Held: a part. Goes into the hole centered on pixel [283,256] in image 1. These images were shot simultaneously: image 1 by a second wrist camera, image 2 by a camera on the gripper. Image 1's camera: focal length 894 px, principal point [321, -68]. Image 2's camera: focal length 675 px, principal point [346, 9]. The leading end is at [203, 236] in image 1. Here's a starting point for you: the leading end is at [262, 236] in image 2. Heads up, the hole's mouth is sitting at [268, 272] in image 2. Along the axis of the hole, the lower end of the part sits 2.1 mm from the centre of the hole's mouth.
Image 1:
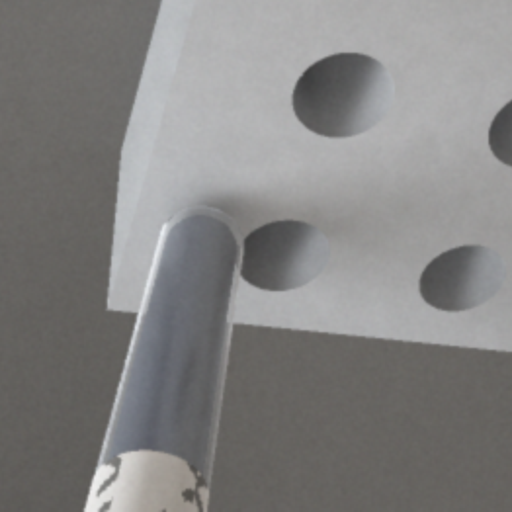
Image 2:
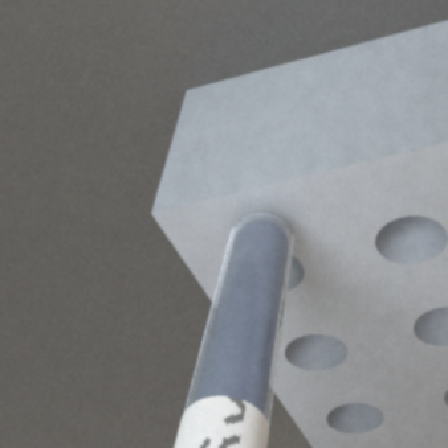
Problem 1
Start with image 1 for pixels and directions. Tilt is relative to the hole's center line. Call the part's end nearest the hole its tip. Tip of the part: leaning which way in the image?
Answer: Right
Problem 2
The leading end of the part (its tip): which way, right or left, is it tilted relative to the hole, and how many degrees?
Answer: Right, 9°
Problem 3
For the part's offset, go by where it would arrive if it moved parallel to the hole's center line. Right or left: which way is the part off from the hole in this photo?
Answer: It's off to the left.
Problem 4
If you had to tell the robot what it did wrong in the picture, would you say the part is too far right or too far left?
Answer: I'd say it's too far left.
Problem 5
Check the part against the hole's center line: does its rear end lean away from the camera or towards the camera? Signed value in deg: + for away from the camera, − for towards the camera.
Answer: -4
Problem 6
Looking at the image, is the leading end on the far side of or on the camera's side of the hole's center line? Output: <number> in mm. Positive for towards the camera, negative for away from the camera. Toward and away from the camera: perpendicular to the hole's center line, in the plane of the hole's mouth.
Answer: 7
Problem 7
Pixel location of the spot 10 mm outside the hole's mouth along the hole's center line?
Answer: [291, 317]
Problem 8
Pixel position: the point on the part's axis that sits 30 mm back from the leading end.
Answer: [158, 454]
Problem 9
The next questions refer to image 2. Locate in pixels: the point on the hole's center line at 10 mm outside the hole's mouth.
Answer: [264, 323]
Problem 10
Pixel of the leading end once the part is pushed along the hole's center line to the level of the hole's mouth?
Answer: [263, 225]
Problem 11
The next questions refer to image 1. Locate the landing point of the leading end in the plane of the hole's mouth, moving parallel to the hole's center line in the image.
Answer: [202, 224]
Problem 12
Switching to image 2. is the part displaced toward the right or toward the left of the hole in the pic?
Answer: toward the left
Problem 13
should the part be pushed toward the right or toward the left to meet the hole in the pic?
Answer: toward the right
